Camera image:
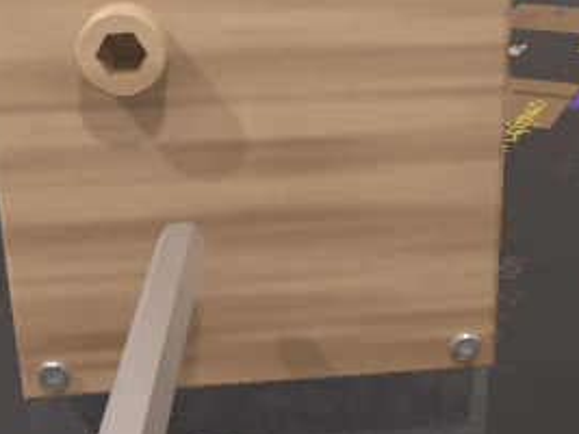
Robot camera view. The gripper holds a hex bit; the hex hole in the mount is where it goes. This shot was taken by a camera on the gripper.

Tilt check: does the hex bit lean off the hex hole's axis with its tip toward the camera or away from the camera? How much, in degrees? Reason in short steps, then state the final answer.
If it were straight, the hex bit would be seen about 25° from end-on
It's seen about 27° from end-on
Its back end leans 27 - 25 = 2° away from the camera, so its tip points toward the camera
=> toward, 2°
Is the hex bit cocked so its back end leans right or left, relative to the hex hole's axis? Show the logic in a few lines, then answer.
Tip at (182, 240)
30 mm back along its center line: (152, 353)
If it were straight, that would be at (173, 346)
The difference has a component of 18.3 px left
At about 8.57 px/mm, that's 18.3 / 8.57 = 2.1 mm
Its back end leans asin(2.1 / 30) = 4° that way, so its tip points right
=> left
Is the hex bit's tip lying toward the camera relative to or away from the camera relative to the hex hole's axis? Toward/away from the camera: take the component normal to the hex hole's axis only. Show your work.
Tip at (182, 240), hex hole at (121, 55)
Gap along the axis ≈ 2.8 mm
Pushed straight in, it lands at (182, 232)
Its miss has a component of 163.1 px away from the camera
Scale that way ≈ 6.58 px/mm
Offset = 163.1 / 6.58 = 24.8 mm
=> away
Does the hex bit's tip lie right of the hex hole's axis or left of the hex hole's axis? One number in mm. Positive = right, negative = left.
13.0
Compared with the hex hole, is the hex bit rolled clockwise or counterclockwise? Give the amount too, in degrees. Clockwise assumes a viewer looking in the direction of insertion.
clockwise, 1°
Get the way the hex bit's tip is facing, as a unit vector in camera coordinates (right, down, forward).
[-0.05, -0.37, 0.93]
